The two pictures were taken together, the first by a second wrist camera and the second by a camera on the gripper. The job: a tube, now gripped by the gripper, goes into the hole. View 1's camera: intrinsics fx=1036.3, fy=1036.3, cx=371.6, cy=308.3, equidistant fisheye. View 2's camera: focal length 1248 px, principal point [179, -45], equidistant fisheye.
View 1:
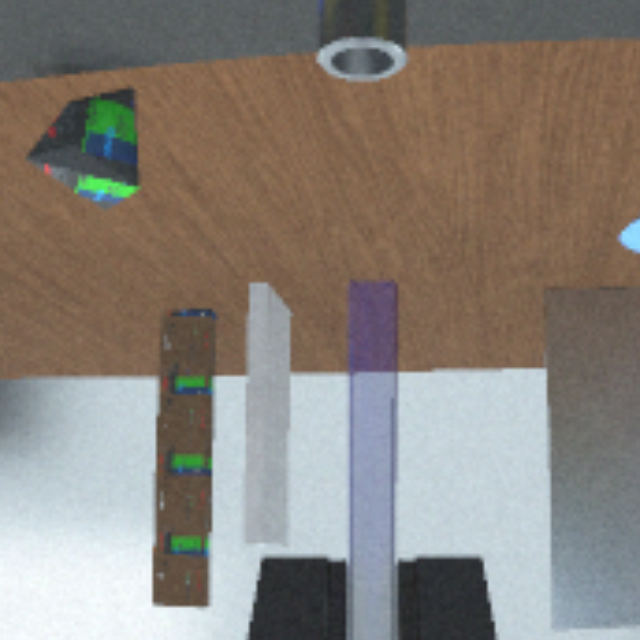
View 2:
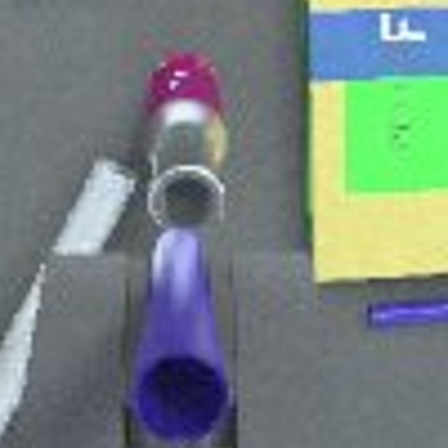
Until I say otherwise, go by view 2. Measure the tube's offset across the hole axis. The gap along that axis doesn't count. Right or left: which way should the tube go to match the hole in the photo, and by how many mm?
Right, 1.2 mm

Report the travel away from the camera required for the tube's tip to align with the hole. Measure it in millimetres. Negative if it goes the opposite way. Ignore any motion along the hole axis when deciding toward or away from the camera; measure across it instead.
1.3

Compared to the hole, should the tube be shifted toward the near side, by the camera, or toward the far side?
Toward the far side, 1.3 mm.

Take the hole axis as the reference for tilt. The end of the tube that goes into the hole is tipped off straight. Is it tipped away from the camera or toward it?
away

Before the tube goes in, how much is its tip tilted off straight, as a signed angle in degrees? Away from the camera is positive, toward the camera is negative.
+12°
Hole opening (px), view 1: [362, 62]
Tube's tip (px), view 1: [372, 282]
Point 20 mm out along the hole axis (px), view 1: [361, 221]
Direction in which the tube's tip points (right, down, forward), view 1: [0.00, -1.00, 0.05]
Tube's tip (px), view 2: [178, 251]
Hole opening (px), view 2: [187, 202]
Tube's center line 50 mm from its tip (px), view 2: [179, 315]
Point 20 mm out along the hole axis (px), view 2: [188, 244]
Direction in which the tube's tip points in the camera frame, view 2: [0.00, 0.13, 0.99]
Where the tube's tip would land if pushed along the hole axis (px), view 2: [178, 194]
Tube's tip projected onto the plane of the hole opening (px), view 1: [372, 67]
